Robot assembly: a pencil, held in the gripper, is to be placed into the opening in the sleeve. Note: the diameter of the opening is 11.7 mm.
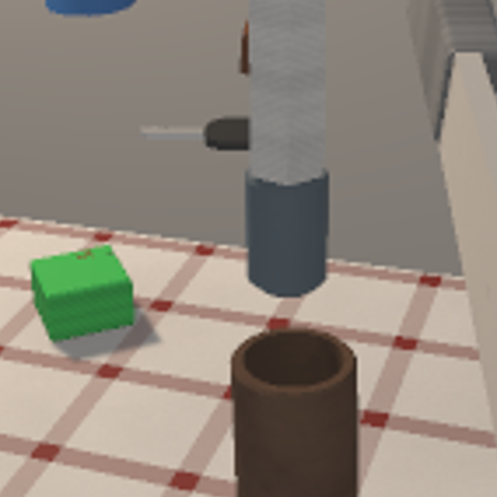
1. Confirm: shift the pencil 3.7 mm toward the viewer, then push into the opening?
No. That move goes the wrong way. Swing the pencil's top 3 deg away from the viewer, pivoting on its bottom. Move the pencil 3.7 mm away from the viewer. Then guide it straight in.
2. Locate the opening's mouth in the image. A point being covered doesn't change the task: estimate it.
(293, 358)
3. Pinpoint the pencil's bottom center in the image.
(286, 280)
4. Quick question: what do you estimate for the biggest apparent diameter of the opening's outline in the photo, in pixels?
101
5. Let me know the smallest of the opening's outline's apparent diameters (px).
55
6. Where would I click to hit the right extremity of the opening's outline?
(344, 358)
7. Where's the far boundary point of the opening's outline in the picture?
(292, 331)
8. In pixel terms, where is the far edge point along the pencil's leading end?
(286, 264)
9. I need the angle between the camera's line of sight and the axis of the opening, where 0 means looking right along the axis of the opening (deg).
58
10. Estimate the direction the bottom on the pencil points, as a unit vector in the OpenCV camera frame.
[0.02, 0.95, 0.31]
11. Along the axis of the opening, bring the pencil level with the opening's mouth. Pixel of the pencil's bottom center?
(289, 376)
